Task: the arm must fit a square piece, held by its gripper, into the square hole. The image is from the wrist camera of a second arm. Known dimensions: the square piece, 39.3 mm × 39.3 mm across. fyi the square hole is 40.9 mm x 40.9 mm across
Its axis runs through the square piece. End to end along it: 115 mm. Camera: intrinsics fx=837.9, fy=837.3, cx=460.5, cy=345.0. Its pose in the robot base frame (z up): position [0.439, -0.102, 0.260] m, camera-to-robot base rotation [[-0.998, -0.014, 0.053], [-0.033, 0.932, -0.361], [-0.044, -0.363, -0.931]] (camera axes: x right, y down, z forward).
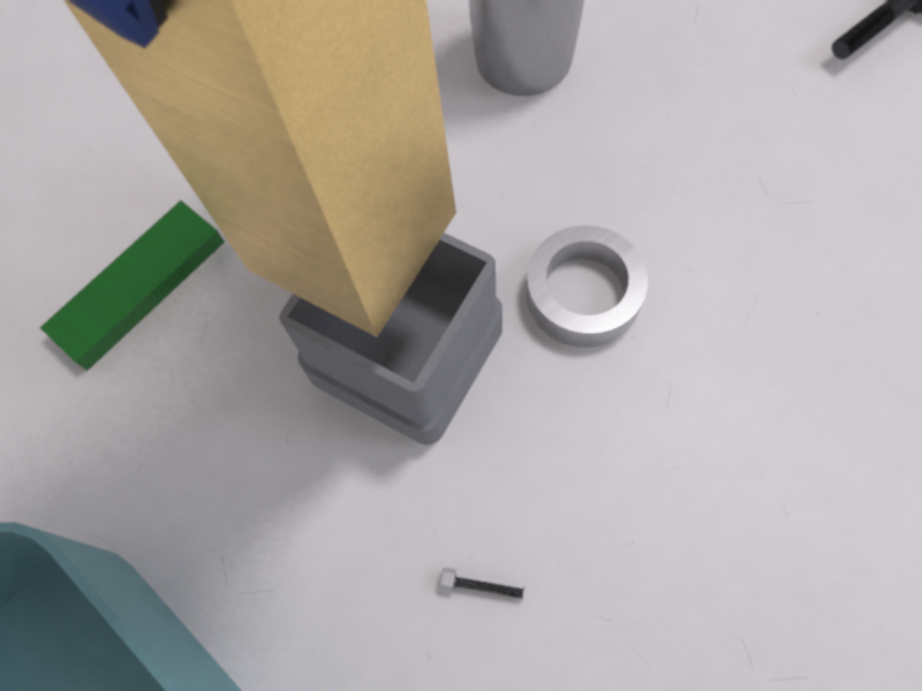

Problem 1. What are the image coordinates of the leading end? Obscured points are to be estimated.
[352, 241]

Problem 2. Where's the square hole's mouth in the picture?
[387, 289]

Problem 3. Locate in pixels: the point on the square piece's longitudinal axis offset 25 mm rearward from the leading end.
[332, 189]

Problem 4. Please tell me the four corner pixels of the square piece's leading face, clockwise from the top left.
[330, 154], [456, 212], [377, 337], [247, 270]

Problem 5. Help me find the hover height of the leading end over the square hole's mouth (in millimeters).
21.1

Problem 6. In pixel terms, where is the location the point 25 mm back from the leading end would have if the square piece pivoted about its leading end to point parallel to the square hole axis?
[334, 189]

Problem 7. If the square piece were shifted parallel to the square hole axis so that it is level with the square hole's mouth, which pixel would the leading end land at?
[364, 277]

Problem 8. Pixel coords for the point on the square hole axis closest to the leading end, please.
[377, 254]

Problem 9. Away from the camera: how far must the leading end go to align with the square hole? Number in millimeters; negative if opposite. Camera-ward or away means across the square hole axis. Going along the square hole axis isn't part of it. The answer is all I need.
-5.7

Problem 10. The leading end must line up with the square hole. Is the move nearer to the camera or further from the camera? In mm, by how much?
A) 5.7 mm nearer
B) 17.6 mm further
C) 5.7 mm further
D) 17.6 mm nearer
A

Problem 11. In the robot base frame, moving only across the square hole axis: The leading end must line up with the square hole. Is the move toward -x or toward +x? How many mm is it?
6.7 mm -x

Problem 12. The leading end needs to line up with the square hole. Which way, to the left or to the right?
Right

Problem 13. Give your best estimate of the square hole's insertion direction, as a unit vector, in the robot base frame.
[0.00, 0.00, -1.00]

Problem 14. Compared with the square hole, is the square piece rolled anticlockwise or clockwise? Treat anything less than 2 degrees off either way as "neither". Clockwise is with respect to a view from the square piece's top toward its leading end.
neither

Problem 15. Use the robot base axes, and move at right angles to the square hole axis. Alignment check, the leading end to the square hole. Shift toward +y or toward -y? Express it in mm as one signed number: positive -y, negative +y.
-3.6

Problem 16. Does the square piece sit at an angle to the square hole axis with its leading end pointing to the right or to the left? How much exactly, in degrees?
1 degree right

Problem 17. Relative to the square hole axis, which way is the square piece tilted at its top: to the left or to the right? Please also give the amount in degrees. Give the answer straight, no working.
1 degree left
